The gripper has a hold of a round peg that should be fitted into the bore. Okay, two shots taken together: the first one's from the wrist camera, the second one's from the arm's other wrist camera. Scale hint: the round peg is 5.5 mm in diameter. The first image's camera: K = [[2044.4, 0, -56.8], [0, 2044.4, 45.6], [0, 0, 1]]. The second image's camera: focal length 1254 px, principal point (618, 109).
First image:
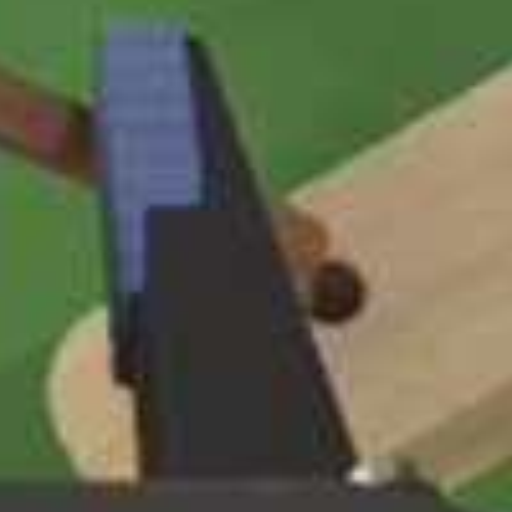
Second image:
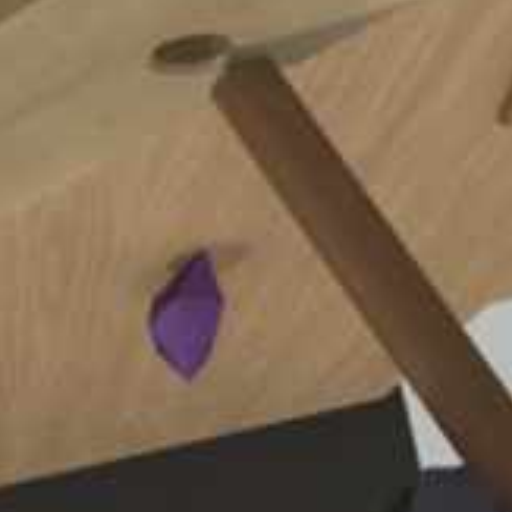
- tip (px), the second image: (242, 78)
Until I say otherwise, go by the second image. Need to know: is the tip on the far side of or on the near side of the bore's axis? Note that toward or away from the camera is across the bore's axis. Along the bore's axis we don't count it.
far side
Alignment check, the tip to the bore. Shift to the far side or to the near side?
near side
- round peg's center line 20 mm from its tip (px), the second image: (386, 285)
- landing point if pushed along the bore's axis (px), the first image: (301, 247)
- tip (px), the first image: (300, 244)
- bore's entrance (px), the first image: (330, 291)
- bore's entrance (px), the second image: (194, 54)
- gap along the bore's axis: 1.1 mm
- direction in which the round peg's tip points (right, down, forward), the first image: [0.58, 0.28, 0.76]
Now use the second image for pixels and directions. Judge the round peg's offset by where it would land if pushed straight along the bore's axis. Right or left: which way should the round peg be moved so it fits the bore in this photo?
left
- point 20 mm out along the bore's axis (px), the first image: (307, 239)
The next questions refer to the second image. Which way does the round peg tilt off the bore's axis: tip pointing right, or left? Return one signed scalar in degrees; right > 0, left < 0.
-20
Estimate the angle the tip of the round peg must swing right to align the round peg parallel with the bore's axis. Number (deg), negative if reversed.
+20
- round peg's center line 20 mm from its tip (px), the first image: (186, 192)
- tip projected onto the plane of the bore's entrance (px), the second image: (239, 65)
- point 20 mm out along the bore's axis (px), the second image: (247, 313)
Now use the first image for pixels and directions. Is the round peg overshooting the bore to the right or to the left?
left
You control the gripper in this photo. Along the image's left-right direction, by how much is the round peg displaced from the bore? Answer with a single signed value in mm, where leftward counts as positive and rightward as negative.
+2.2 mm
